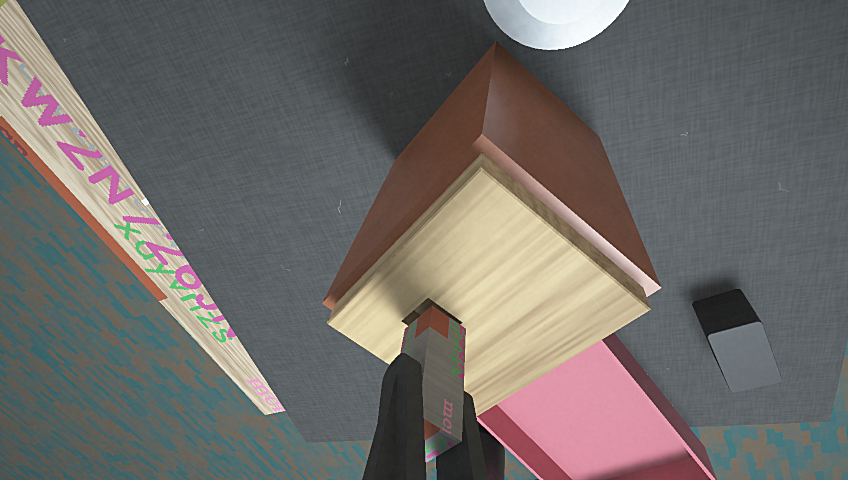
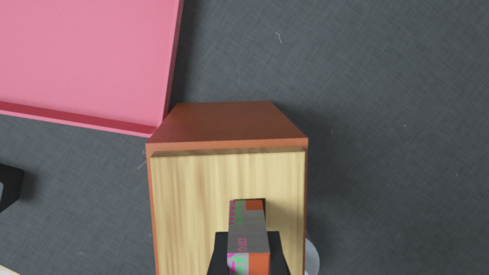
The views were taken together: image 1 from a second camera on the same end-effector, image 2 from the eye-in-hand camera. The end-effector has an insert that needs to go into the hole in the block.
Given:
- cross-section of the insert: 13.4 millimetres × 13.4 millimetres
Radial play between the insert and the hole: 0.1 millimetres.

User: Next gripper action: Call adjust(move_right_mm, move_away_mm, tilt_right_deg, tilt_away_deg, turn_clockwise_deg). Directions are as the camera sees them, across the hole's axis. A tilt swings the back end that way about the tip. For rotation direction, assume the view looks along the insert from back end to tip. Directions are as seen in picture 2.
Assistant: adjust(1.8, 0.5, 3, -1, -1)
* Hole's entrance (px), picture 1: (431, 321)
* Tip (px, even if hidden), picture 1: (435, 327)
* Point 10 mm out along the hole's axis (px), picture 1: (426, 345)
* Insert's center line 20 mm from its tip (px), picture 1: (429, 379)
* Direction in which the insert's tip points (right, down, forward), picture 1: [0.10, -0.56, 0.83]
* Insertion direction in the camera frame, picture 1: [0.16, -0.54, 0.82]
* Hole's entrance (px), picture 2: (249, 213)
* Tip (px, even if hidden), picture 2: (245, 214)
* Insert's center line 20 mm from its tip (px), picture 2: (247, 240)
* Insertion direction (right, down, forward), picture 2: [-0.07, -0.23, 0.97]
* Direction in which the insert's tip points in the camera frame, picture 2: [-0.02, -0.25, 0.97]
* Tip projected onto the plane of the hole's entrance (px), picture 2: (245, 213)
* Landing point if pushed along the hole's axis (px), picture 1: (435, 325)

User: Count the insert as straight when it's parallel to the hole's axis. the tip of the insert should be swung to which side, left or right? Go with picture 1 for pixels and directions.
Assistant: right
